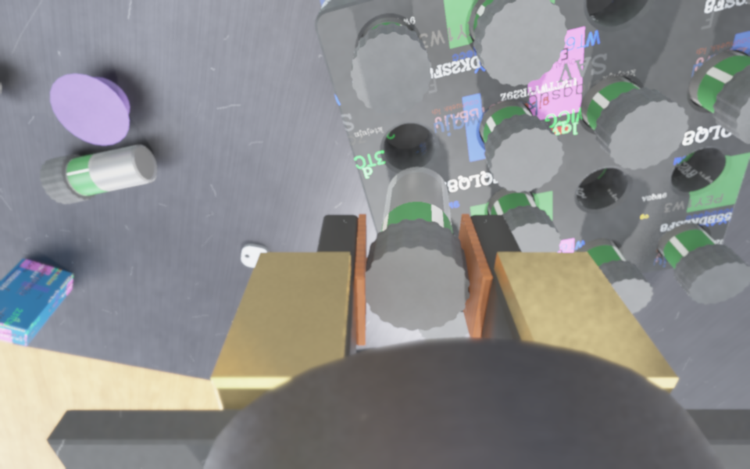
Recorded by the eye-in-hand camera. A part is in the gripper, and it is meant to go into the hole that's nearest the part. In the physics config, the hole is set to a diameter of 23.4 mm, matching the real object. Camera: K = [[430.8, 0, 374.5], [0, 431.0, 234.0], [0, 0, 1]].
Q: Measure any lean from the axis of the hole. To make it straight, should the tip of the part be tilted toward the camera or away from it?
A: The tip should be tilted 7° toward the camera.

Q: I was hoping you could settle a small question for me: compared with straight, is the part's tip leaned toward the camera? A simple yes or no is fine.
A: No

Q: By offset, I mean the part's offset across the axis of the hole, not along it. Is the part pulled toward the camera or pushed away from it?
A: pulled

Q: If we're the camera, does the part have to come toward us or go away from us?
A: away from us

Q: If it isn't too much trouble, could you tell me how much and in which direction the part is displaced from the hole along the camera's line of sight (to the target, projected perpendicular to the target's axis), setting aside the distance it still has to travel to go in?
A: 4 mm toward the camera

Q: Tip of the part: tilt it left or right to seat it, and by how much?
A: Left by 4°

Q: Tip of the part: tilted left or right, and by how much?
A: Right by 4°

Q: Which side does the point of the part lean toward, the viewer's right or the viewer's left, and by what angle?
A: The viewer's right, 4°
